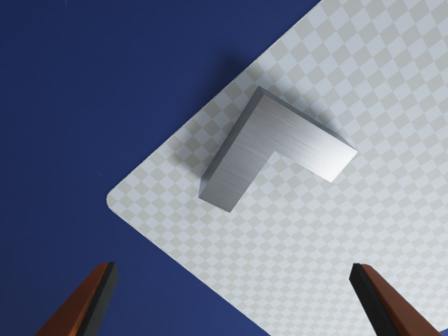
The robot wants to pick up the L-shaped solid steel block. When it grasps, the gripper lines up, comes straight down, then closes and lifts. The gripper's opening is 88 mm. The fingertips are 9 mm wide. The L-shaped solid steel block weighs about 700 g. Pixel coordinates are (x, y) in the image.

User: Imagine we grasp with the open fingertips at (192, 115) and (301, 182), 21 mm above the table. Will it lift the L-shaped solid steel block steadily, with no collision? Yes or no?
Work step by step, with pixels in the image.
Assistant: Way in: clear.
The fingers overlap it by 6 mm from their tips.
Width at the pads: 25 mm
Once gripped, the pads press on it head-on.
Weight: about 700 g
Center of mass: (267, 148), 13 mm horizontally from the middle of where it's gripped
The pads can hold that.
Answer: Yes
